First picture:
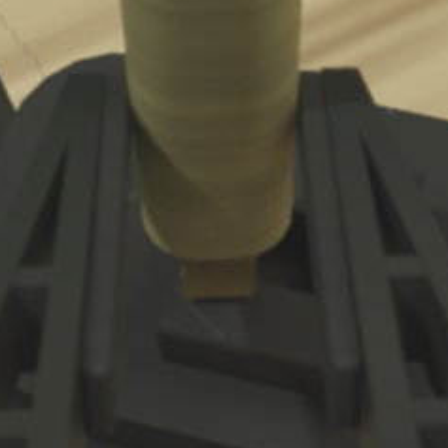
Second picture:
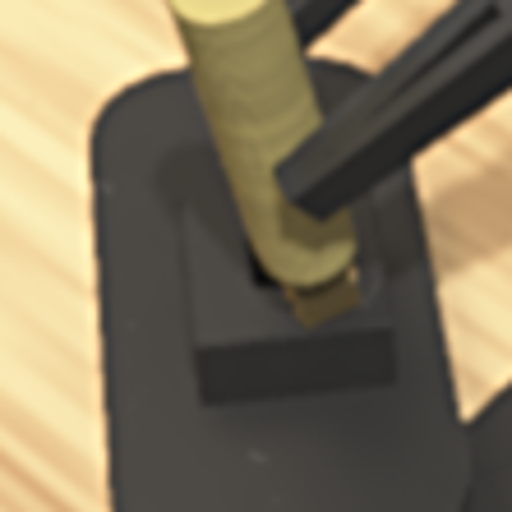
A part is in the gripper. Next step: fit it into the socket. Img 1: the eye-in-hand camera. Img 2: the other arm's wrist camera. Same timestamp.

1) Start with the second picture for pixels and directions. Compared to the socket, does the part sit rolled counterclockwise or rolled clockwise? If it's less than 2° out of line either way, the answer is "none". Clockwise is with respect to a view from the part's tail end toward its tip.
Counterclockwise

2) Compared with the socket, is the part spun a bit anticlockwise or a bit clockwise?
anticlockwise

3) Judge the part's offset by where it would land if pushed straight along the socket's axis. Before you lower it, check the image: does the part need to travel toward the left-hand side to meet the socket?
Yes

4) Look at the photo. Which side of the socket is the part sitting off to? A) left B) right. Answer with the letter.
B

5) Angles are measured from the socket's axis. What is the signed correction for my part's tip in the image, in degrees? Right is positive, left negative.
-10°

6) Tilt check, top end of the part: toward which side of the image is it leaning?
Left

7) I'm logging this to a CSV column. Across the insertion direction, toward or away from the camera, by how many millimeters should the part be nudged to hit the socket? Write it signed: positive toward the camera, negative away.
-6.2

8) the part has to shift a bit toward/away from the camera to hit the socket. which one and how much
away, 6.2 mm

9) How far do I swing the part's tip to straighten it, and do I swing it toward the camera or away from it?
2°, toward the camera

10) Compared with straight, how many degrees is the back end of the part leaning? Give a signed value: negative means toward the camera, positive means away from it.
-2°

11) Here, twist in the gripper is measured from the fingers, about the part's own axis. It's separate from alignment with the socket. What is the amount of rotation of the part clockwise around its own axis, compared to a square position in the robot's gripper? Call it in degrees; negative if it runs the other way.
-1
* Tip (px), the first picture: (218, 266)
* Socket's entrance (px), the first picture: (293, 249)
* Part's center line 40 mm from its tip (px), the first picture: (211, 14)
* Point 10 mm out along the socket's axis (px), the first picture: (294, 214)
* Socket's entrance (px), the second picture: (284, 258)
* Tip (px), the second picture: (322, 295)
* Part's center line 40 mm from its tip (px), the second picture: (239, 45)
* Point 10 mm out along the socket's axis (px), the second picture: (280, 197)
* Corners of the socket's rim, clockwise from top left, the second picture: (246, 235), (315, 228), (323, 280), (253, 288)
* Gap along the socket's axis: 0.7 mm
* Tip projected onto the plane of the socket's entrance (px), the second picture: (322, 300)
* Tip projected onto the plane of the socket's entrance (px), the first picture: (218, 268)

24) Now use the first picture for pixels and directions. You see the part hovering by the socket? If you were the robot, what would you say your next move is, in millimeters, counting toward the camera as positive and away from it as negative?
-1.6 mm
